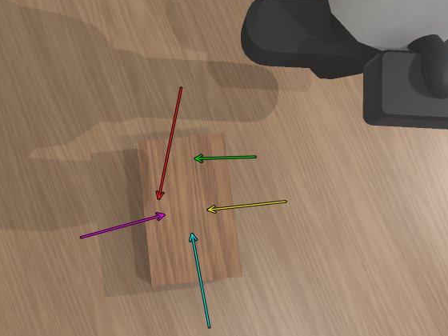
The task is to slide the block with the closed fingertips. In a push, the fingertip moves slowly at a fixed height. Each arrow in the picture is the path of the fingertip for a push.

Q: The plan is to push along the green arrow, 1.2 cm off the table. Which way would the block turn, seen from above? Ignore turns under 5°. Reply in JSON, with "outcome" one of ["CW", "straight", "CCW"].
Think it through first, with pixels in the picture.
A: The push goes from (255, 156) to (195, 158).
In the picture, it goes mostly left.
The center of mass is at (186, 209).
The push's line passes above the center of mass.
Pushing left, above the center of mass, turns it counterclockwise.
Answer: {"outcome": "CCW"}
